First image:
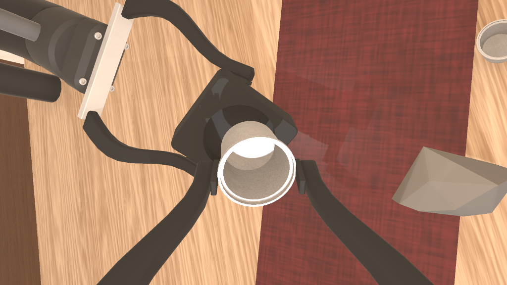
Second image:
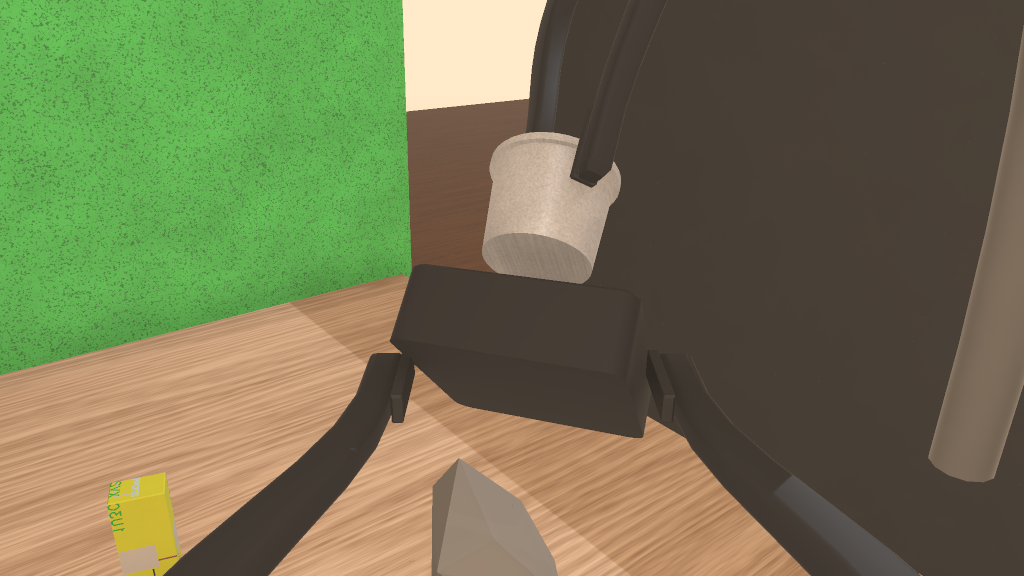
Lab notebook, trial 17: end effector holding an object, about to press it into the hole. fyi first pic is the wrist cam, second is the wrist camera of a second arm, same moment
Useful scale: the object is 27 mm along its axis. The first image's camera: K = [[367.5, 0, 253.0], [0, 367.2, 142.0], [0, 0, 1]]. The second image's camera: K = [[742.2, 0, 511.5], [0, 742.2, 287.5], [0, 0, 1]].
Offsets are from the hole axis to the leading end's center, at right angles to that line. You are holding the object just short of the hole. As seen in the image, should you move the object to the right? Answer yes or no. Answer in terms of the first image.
No
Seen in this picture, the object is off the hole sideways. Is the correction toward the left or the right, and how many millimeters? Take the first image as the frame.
Toward the left, 4.5 mm
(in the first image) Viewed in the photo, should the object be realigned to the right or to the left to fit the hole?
Left
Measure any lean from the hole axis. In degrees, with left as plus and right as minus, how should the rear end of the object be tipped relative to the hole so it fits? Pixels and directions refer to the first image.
+4.9°
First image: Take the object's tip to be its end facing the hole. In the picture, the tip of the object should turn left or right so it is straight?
right
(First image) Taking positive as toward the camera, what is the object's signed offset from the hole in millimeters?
+3.1 mm
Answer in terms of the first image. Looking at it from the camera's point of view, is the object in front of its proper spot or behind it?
front
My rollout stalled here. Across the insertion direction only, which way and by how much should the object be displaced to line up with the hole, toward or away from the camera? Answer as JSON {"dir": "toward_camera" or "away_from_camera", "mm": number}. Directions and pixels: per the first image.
{"dir": "away_from_camera", "mm": 3.1}
